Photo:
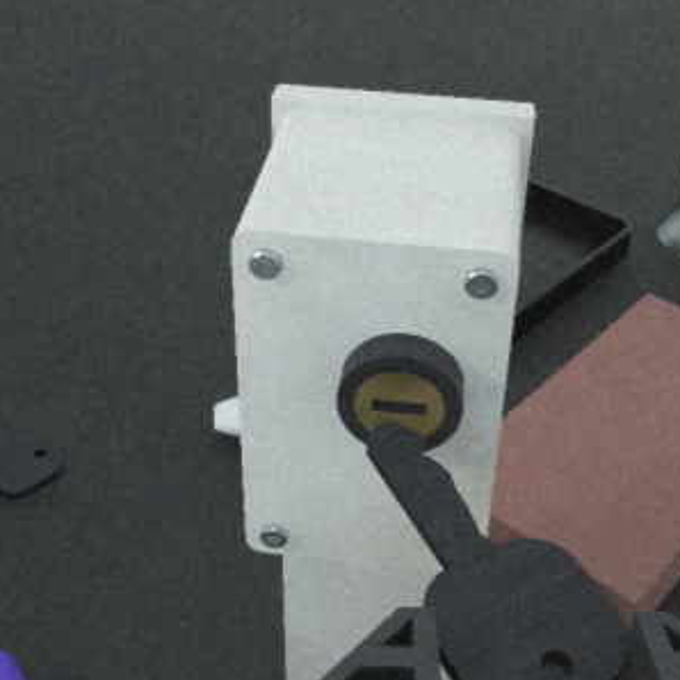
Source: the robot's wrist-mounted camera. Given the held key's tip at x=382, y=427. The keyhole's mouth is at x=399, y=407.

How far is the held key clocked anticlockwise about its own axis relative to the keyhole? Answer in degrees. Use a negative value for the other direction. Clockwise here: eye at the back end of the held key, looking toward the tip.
+1
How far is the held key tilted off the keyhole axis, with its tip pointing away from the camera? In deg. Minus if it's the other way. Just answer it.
-1
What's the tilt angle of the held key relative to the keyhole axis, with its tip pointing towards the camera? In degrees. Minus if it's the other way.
+1
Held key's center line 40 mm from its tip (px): x=528, y=635
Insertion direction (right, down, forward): [0.11, -0.53, 0.84]
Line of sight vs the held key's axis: 53°
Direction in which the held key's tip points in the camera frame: [-0.46, -0.54, 0.70]
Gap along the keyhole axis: 7.3 mm
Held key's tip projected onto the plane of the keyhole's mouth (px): x=387, y=395
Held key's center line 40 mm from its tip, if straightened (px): x=345, y=649
